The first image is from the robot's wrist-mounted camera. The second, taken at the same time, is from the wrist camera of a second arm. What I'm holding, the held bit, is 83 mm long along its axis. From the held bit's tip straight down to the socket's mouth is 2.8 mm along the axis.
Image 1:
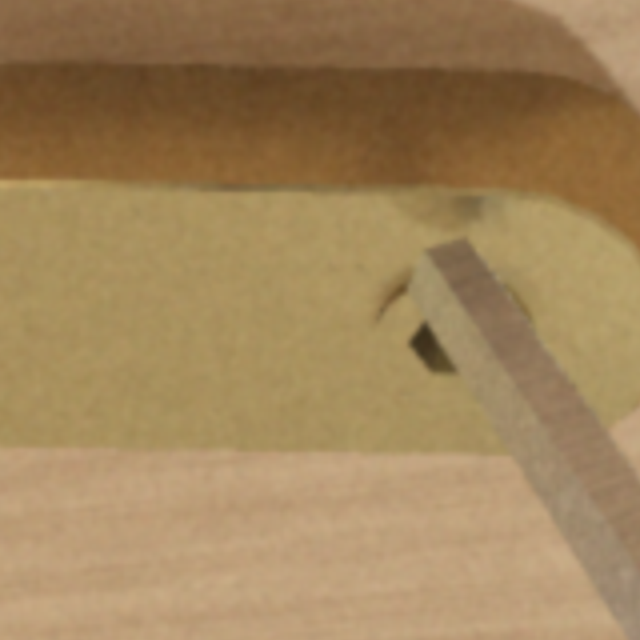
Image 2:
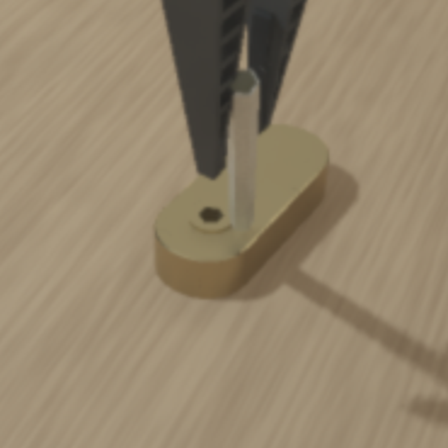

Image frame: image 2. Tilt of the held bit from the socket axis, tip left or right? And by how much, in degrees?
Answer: 1° right

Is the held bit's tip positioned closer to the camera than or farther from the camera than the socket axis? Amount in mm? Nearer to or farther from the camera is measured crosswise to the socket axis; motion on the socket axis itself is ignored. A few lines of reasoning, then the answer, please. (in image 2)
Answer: Image 2: tip at (241, 221), socket at (211, 215)
Image 1: tip at (446, 275), socket at (453, 344)
Let g be the gap along the axis, d the offset away from image 2's camera, and s the offset to the right in image 2
s ≈ 7.8 mm
In image 2 it looks -1.4 mm out along the axis: 0.76 g + 0.65 d - 0.01 s = -1.4
In image 1 it looks -1.5 mm across the axis (right is positive): -0.73 d - 0.68 s = -1.5
Solving: g = 2.7 mm, d = -5.2 mm
Answer: 5.2 mm closer

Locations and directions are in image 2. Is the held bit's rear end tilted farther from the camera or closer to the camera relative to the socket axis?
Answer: closer
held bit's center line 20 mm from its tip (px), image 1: (540, 414)
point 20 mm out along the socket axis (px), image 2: (213, 153)
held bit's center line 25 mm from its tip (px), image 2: (241, 188)
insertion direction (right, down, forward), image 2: [0.01, 0.76, 0.65]
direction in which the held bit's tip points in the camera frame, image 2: [0.06, 0.31, 0.95]
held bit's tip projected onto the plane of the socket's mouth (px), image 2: (241, 229)
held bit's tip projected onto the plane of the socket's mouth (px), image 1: (452, 247)
